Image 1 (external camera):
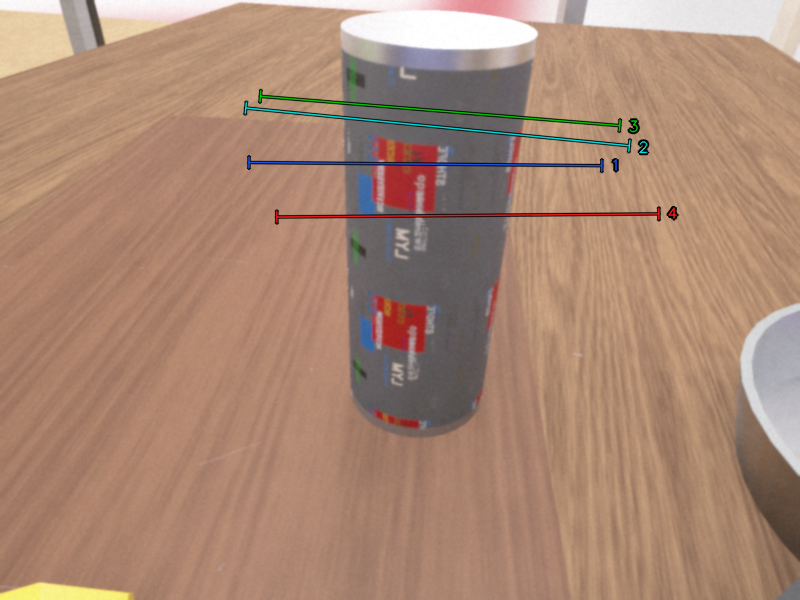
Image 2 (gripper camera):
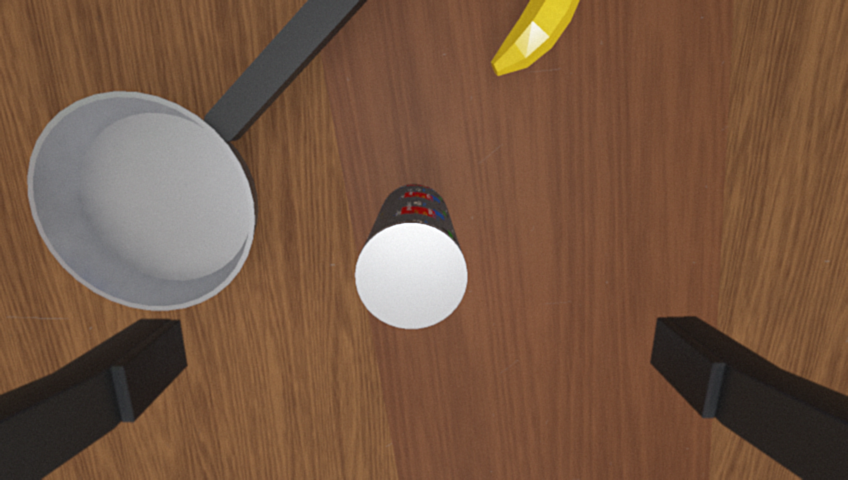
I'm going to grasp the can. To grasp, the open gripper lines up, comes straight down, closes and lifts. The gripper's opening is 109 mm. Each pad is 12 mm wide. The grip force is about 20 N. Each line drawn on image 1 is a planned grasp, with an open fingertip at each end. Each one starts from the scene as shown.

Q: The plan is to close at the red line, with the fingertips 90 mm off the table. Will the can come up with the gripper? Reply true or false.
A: false

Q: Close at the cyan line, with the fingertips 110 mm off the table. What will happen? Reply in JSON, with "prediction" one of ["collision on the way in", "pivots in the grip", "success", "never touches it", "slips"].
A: {"prediction": "success"}
